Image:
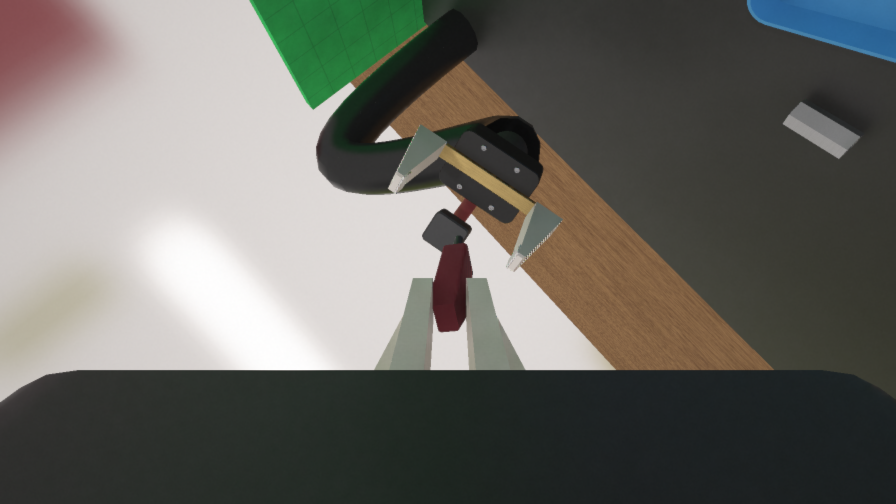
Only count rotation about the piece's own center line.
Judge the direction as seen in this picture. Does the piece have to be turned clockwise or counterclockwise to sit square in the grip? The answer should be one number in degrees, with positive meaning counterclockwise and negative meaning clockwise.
-11

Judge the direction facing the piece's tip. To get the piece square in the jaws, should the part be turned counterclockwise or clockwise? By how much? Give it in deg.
Counterclockwise, 11 degrees

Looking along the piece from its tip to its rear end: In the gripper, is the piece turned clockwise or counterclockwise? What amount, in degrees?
Clockwise, 11 degrees

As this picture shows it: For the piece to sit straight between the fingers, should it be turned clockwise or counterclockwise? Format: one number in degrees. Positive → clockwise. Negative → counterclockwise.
11
